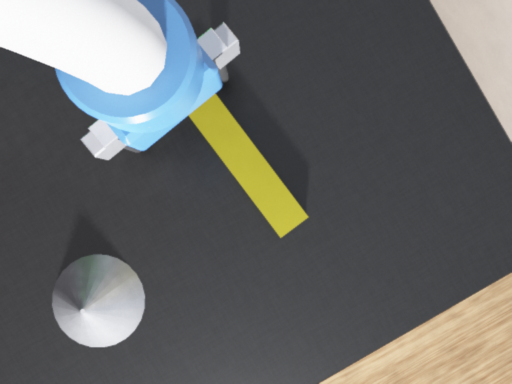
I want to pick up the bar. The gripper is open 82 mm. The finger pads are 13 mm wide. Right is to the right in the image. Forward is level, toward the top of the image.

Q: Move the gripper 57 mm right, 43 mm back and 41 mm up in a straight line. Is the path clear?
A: Yes
